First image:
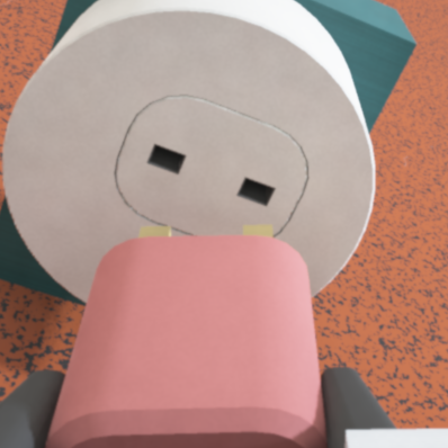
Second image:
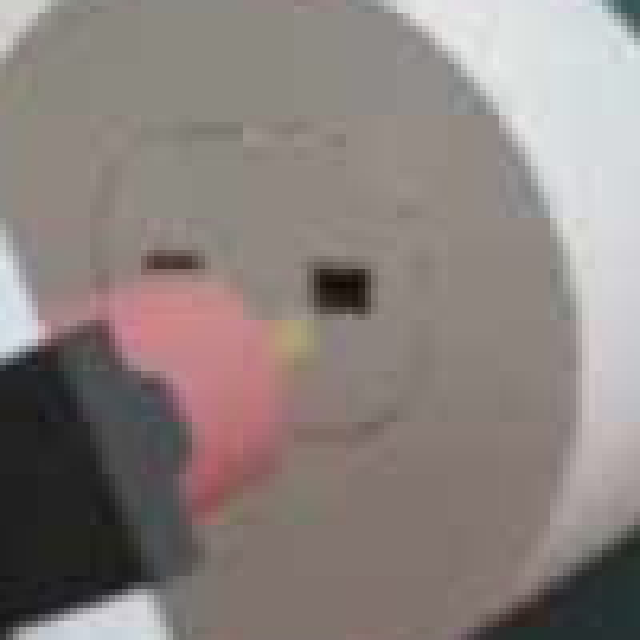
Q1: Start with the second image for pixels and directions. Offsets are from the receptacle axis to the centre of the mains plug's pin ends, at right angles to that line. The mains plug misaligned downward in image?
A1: Yes
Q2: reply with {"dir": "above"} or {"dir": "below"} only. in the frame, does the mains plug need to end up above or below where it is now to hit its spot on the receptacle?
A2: {"dir": "above"}
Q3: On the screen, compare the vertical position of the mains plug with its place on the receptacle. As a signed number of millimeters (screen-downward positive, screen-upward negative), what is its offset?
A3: +6.8 mm
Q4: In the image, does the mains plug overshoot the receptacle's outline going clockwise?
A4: No.
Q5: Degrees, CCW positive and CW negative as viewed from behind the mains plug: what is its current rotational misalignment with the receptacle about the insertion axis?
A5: 23°
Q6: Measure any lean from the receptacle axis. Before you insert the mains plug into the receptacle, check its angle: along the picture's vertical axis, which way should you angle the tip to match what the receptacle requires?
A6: Down
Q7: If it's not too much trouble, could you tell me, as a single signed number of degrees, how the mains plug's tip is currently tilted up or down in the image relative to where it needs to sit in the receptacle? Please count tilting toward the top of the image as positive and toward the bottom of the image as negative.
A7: +2°
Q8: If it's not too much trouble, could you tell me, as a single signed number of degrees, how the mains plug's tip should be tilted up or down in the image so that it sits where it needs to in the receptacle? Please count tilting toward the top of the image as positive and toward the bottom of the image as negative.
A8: -2°
